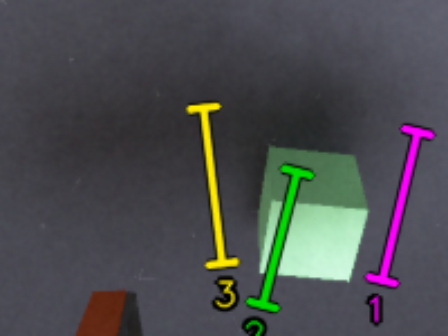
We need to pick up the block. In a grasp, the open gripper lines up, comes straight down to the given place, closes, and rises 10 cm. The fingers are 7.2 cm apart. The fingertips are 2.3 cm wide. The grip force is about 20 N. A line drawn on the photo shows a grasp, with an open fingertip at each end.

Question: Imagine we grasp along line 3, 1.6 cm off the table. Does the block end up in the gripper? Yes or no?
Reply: No
